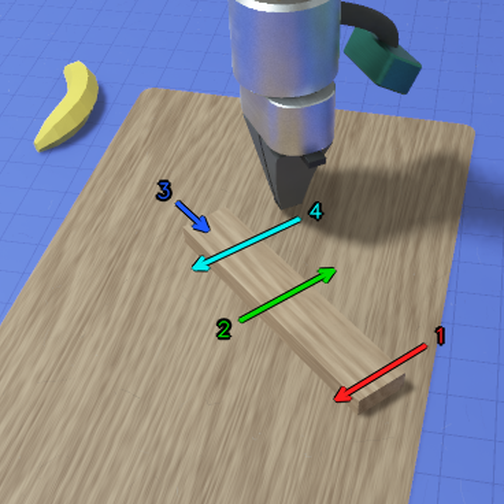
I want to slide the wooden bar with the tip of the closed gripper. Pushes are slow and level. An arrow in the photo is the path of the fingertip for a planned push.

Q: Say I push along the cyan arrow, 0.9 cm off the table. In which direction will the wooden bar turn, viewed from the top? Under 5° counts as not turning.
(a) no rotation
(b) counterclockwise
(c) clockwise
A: b
